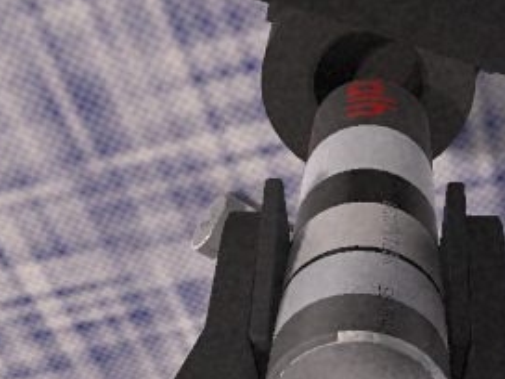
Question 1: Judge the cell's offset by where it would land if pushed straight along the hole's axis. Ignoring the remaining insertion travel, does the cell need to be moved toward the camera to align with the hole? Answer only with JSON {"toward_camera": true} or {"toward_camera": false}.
{"toward_camera": true}

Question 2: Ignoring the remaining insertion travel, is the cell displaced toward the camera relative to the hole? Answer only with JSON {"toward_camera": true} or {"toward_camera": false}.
{"toward_camera": false}

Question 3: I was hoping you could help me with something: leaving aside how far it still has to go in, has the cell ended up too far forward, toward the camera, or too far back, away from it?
back

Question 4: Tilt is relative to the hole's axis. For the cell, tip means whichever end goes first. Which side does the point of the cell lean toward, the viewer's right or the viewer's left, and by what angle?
The viewer's right, 2°
